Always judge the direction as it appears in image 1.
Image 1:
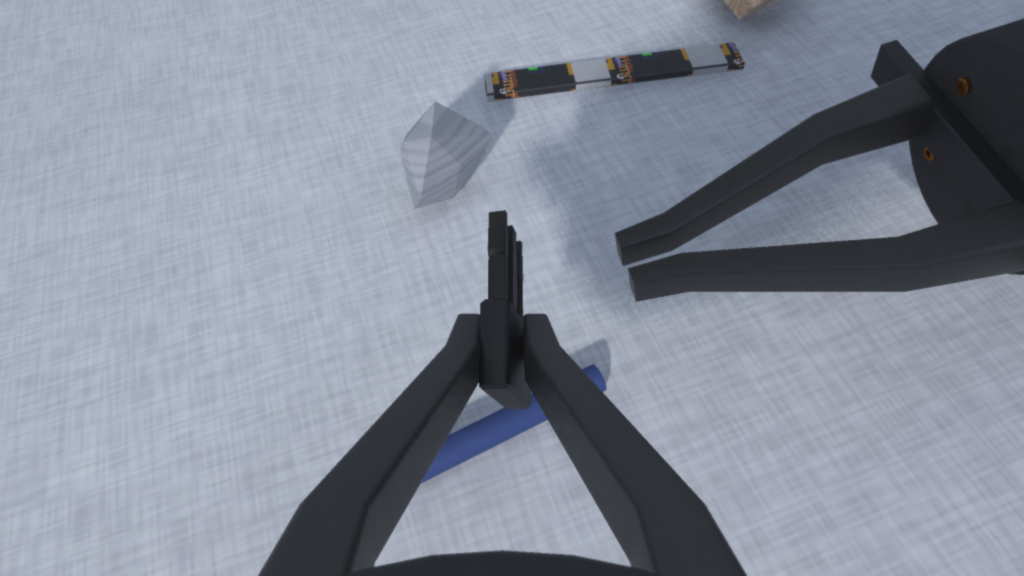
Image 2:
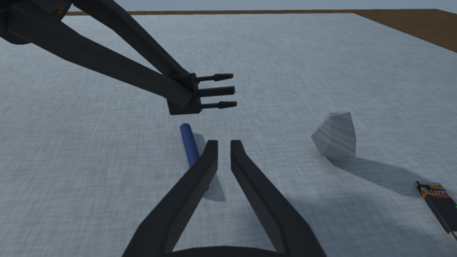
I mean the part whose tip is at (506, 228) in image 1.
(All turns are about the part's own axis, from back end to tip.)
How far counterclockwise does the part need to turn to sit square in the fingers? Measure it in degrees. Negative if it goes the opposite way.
-14
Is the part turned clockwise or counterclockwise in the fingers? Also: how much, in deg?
14 deg counterclockwise
